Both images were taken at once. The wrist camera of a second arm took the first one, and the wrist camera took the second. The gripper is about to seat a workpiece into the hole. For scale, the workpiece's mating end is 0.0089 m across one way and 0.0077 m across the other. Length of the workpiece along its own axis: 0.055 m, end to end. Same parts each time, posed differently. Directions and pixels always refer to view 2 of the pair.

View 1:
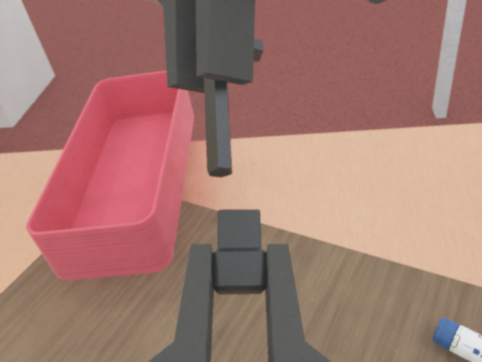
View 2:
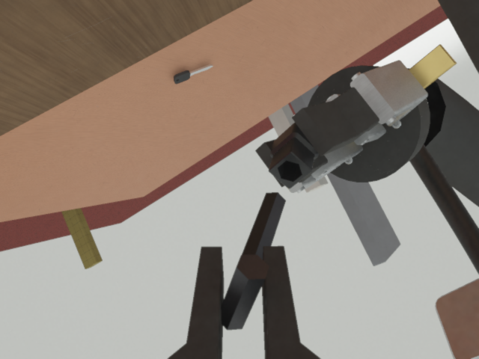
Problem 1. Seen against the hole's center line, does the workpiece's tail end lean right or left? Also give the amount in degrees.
3 degrees left

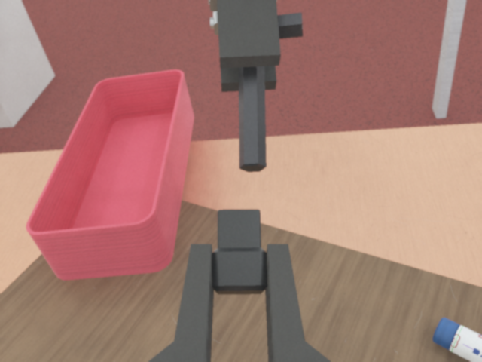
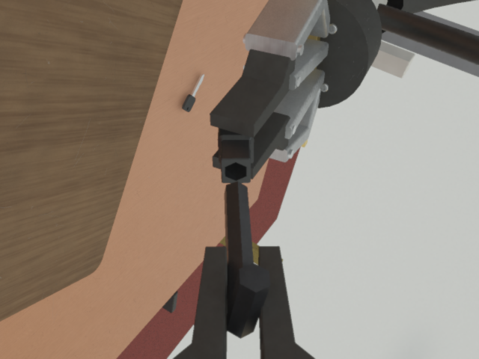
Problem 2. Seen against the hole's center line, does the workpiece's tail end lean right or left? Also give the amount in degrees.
2 degrees right

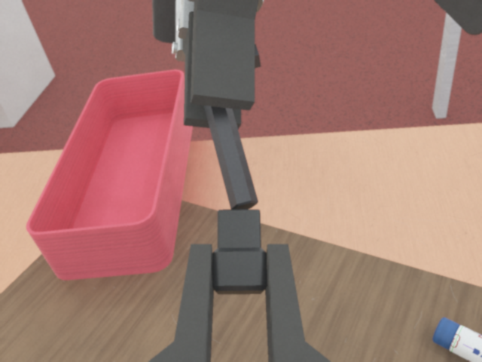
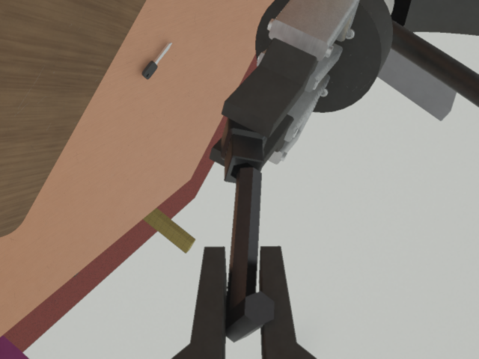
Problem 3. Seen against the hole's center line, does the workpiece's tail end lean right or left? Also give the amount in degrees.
4 degrees left

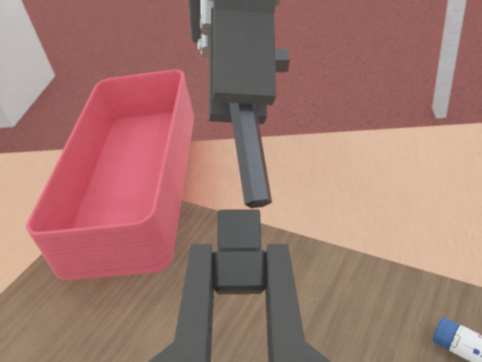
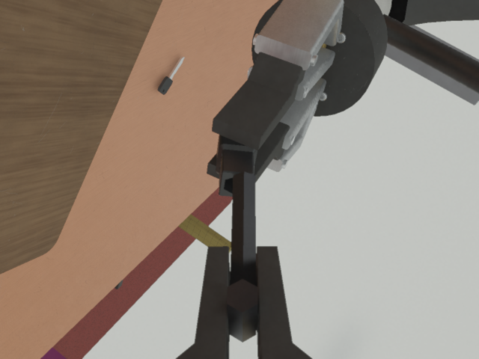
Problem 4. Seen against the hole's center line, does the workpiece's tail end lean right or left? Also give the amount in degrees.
1 degree left

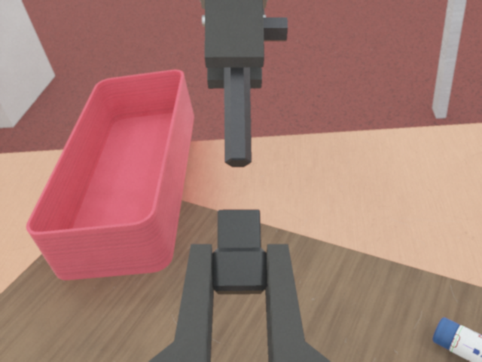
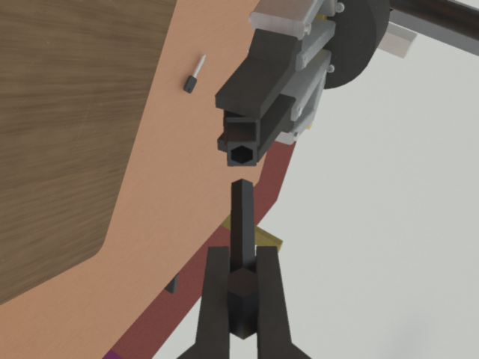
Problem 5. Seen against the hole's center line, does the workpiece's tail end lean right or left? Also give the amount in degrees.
0 degrees
